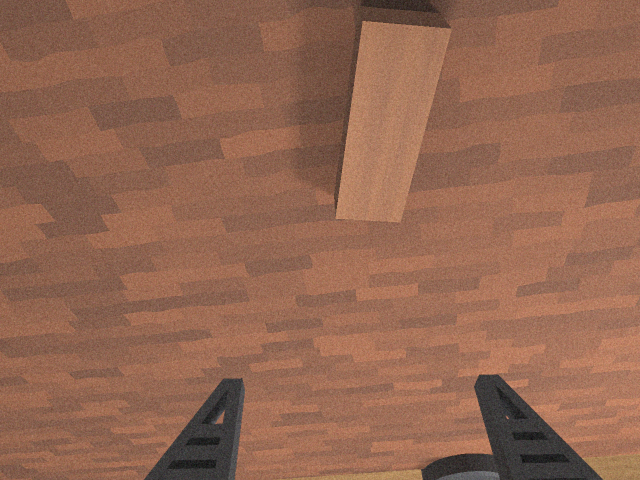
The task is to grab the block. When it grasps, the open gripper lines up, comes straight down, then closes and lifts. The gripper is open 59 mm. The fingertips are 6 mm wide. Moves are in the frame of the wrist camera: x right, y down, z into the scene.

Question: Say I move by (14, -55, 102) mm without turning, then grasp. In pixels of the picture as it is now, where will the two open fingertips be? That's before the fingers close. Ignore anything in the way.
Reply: (309, 201) and (430, 200)

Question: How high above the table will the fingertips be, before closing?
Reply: 15 mm

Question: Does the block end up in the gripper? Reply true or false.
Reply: true
